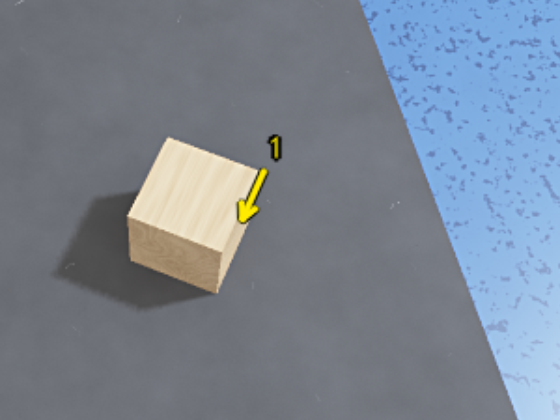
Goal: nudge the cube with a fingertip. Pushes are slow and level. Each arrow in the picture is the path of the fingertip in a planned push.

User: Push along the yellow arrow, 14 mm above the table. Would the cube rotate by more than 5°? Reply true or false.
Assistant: true
